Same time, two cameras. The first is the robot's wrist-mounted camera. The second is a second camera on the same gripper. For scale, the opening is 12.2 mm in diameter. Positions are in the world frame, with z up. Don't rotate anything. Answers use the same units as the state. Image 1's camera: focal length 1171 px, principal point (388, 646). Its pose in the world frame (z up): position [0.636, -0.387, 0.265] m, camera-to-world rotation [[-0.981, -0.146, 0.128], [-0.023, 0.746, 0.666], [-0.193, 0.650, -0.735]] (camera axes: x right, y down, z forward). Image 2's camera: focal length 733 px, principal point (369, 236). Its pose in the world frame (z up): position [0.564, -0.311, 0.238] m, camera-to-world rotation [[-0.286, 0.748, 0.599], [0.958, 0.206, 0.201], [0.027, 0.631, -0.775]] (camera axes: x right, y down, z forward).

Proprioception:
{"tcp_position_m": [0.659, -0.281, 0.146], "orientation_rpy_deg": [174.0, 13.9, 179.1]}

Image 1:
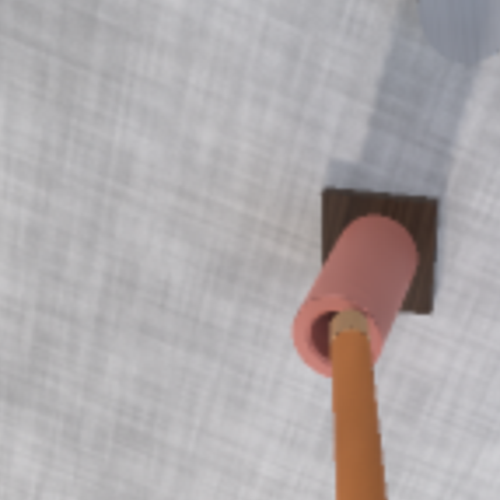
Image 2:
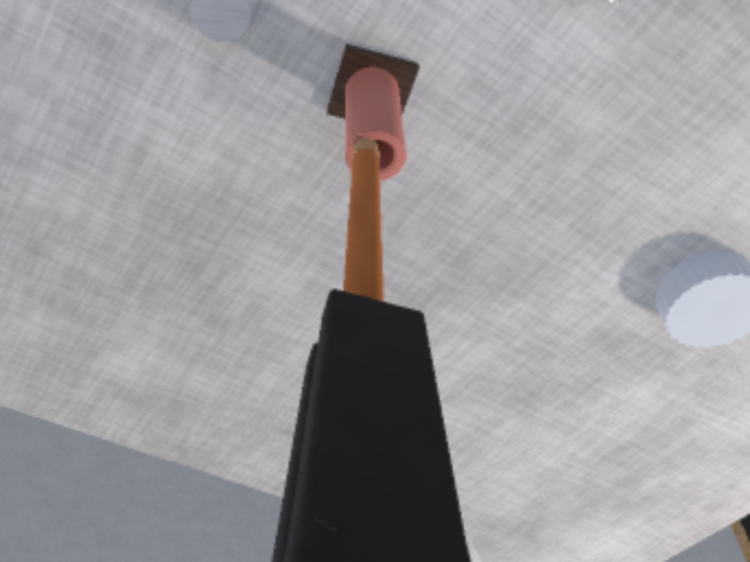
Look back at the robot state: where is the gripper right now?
[0.659, -0.281, 0.146]
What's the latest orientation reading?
[174.0, 13.9, 179.1]
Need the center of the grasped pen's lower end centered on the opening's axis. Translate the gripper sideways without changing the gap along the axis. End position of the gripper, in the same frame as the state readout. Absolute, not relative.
[0.662, -0.276, 0.146]
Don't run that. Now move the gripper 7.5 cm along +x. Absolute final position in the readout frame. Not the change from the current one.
[0.734, -0.281, 0.146]
